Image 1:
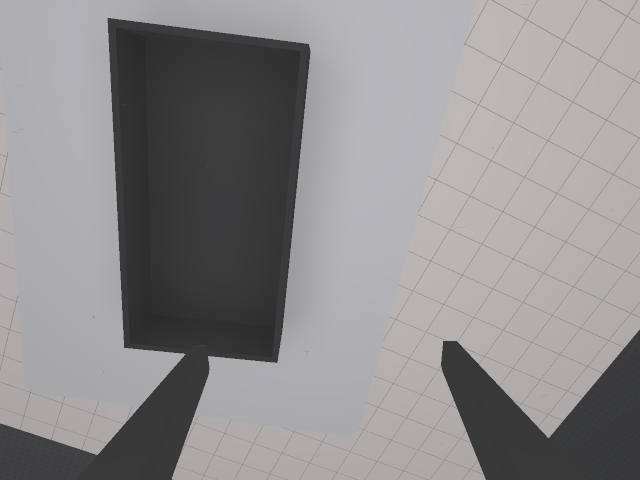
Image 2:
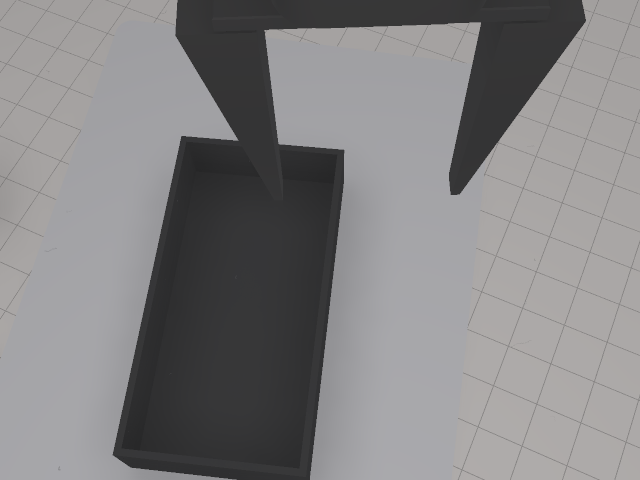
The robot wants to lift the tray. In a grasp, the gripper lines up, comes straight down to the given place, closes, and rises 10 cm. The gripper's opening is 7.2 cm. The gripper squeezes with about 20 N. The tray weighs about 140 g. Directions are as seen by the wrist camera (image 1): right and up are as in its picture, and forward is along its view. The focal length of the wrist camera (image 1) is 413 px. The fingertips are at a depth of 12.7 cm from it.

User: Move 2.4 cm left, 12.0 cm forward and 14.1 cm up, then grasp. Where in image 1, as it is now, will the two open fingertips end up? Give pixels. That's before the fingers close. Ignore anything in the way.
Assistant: (223, 63) and (343, 61)

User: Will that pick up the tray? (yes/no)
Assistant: yes
